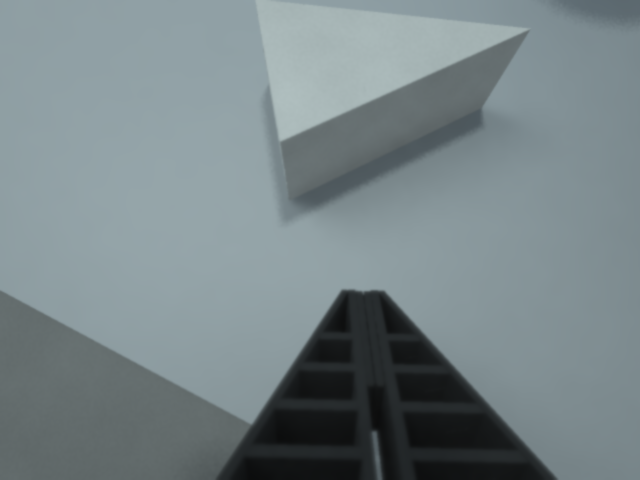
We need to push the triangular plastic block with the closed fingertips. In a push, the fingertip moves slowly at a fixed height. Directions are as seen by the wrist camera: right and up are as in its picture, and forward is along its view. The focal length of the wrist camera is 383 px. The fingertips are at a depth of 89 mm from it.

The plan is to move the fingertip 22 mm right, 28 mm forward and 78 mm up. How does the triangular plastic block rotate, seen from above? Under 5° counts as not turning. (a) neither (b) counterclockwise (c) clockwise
b

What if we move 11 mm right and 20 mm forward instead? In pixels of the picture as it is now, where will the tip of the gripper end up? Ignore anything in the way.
(392, 299)

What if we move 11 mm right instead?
(408, 313)
